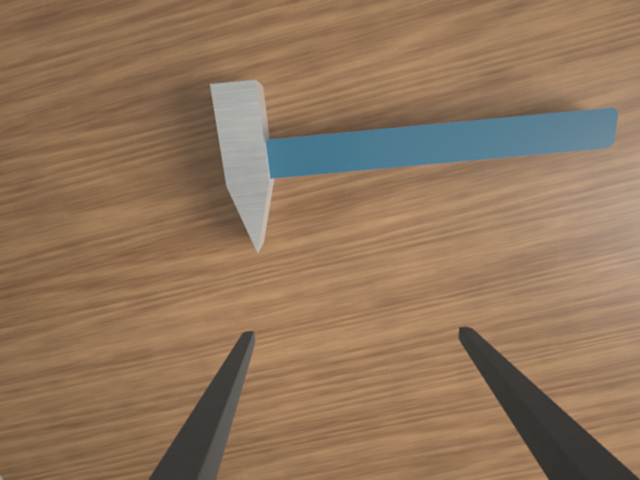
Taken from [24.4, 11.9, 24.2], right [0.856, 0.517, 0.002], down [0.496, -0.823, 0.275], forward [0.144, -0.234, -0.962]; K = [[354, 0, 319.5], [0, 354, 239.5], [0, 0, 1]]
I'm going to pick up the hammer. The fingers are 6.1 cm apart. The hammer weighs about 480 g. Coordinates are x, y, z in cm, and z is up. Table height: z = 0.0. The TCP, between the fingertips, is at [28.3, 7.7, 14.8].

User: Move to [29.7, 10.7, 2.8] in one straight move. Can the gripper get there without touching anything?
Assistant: Yes

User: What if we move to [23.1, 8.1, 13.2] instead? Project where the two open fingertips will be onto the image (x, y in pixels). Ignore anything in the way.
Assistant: [125, 226] and [317, 222]

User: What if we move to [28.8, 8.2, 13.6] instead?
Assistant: [283, 310] and [466, 306]
